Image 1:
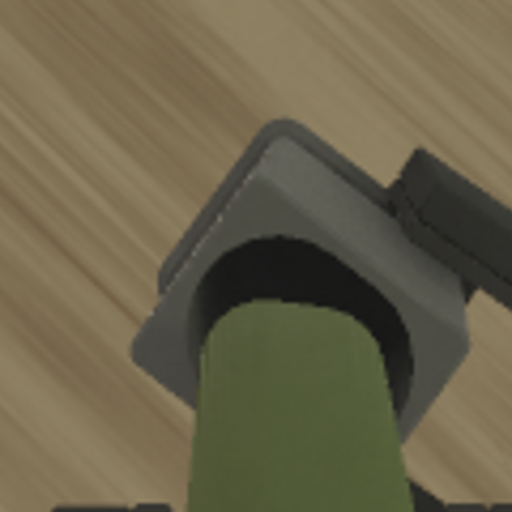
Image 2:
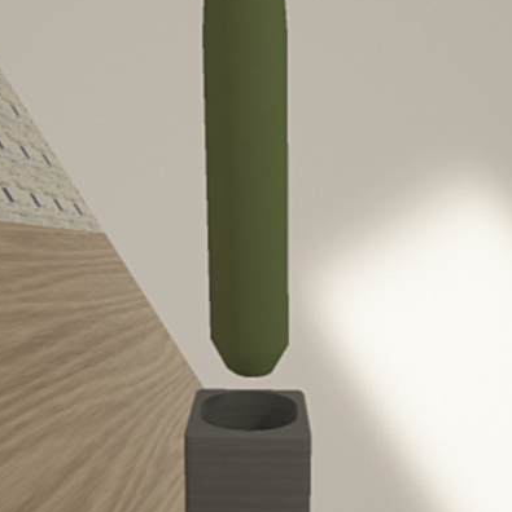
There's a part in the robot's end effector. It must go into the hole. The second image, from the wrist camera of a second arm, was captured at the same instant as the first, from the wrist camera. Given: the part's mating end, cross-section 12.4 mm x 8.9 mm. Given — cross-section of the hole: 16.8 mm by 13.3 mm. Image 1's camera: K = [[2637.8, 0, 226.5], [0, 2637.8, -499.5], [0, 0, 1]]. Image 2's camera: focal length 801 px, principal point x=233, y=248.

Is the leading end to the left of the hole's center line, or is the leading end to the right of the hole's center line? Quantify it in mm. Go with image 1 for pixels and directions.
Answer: 0 mm

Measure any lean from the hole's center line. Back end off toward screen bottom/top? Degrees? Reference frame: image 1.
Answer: Toward screen bottom, 4°

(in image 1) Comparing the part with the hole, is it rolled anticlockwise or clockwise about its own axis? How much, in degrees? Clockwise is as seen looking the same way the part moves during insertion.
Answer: 29° anticlockwise

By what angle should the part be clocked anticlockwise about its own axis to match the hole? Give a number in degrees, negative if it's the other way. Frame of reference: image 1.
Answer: -29

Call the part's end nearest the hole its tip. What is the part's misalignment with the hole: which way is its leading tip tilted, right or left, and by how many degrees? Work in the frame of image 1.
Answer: Left, 3 degrees

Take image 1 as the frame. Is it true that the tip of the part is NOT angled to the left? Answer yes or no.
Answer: no

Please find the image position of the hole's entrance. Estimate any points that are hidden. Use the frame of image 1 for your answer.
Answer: x=299, y=348

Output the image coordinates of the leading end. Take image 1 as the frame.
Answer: x=291, y=358

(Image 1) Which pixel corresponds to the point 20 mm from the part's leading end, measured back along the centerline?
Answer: x=295, y=433

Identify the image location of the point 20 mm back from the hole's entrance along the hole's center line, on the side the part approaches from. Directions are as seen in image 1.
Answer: x=285, y=398

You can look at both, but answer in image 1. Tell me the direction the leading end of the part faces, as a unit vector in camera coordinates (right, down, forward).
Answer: [0.01, 0.09, 1.00]

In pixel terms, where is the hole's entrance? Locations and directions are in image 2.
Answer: x=248, y=409

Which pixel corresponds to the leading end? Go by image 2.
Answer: x=249, y=368

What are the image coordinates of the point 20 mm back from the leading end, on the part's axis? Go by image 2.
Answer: x=246, y=222

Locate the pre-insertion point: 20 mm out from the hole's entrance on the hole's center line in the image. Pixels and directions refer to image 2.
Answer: x=249, y=263

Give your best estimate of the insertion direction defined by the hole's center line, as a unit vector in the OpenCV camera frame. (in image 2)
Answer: [0.00, 0.99, 0.12]

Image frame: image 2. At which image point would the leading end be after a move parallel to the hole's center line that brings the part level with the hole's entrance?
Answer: x=248, y=408

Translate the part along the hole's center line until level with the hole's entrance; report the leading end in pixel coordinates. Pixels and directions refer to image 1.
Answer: x=294, y=345
